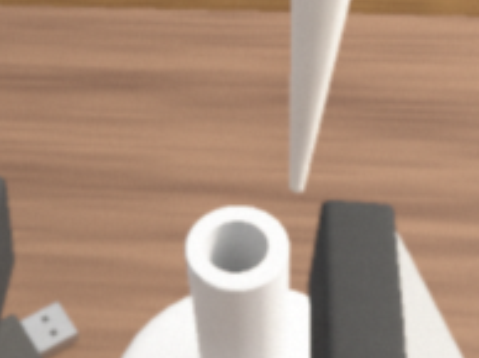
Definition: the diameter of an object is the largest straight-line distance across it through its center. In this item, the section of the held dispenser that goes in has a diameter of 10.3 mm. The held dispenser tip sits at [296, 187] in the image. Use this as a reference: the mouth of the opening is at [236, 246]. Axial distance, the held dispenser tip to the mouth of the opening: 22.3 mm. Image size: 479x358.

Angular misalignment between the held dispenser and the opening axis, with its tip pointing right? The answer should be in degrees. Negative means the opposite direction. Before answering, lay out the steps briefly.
Tip at [296, 187]
30 mm back along its center line: [316, 22]
If it were straight, that would be at [298, 48]
The difference has a component of 20.9 px right
At about 7.35 px/mm, that's 20.9 / 7.35 = 2.8 mm
Its upper end leans asin(2.8 / 30) = 5° that way, so its tip points left
Final answer: -5
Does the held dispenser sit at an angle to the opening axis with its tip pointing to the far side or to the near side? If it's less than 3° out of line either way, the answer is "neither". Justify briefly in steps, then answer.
Tip at [296, 187]
30 mm back along its center line: [316, 22]
If it were straight, that would be at [298, 48]
The difference has a component of 29.4 px to the far side
At about 5.1 px/mm, that's 29.4 / 5.1 = 5.8 mm
Its upper end leans asin(5.8 / 30) = 11° that way, so its tip points to the near side
Final answer: near side
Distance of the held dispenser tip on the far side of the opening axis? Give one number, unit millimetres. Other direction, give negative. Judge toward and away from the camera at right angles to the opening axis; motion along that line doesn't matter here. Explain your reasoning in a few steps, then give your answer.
Tip at [296, 187], opening at [236, 246]
Gap along the axis ≈ 22.3 mm
Pushed straight in, it lands at [295, 268]
Its miss has a component of 23.8 px to the near side
Scale that way ≈ 4.7 px/mm
Offset = 23.8 / 4.7 = 5.1 mm
Final answer: -5.1
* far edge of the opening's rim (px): [236, 219]
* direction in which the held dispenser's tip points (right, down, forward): [-0.05, 0.75, 0.66]
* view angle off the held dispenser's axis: 50°
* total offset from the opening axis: 11.4 mm
